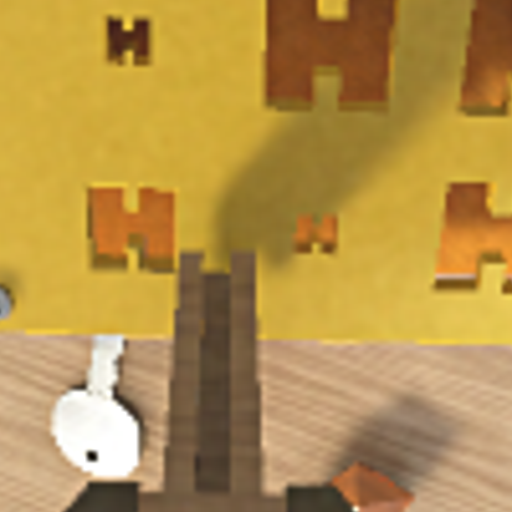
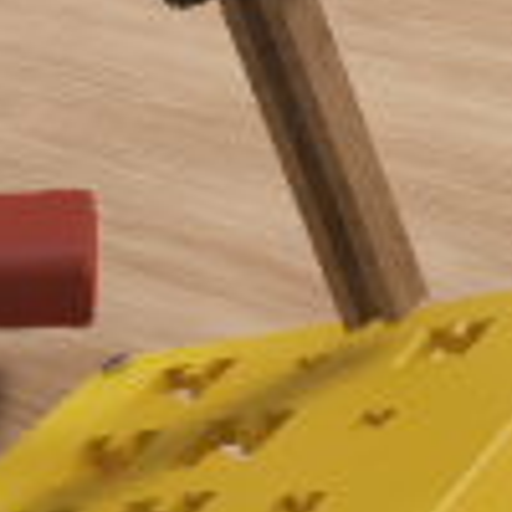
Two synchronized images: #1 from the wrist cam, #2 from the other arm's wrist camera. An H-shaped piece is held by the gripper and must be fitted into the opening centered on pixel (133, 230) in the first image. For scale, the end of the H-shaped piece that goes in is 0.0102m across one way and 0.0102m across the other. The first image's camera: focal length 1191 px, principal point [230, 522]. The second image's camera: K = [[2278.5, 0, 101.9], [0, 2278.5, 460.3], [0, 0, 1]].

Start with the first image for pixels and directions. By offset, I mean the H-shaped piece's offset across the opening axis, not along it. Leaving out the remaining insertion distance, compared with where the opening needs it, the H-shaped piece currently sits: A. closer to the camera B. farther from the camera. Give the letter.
B

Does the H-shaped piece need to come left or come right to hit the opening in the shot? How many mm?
Left, 12.1 mm

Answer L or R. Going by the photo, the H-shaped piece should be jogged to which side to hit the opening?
L

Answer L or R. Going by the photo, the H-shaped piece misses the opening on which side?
R
